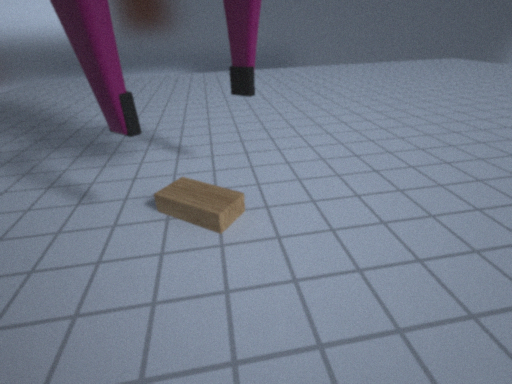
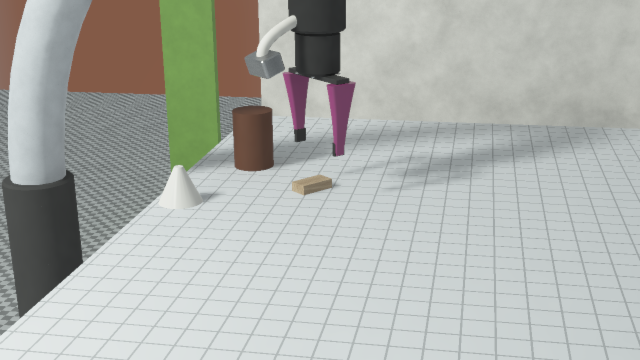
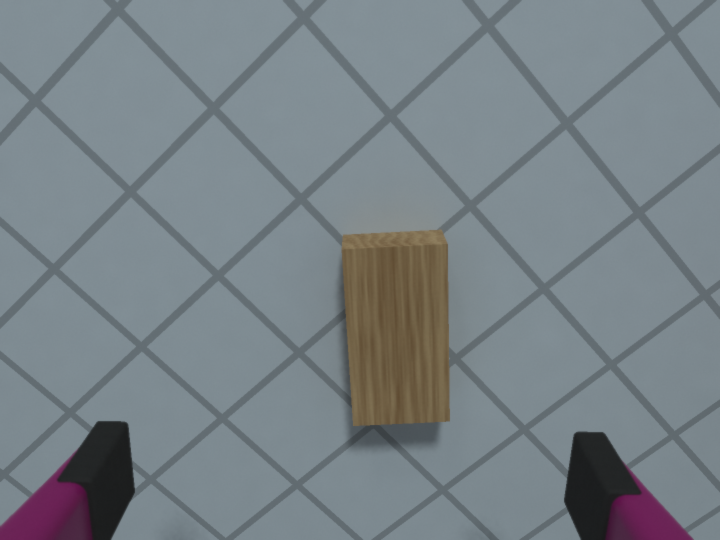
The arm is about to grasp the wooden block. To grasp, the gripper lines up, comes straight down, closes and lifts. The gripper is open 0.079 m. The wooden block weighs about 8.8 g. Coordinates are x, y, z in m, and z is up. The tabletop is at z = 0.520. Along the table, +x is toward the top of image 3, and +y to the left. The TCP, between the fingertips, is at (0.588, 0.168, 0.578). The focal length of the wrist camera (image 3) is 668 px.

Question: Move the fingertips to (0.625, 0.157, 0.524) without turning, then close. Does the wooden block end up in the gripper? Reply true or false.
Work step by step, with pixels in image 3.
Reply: Open fingertips: (232, 191) and (561, 199)
Their height above the table: 0.004 m
Way in: clear.
Between the pads: nothing. They close 0.003 m to the side of it.
Answer: false
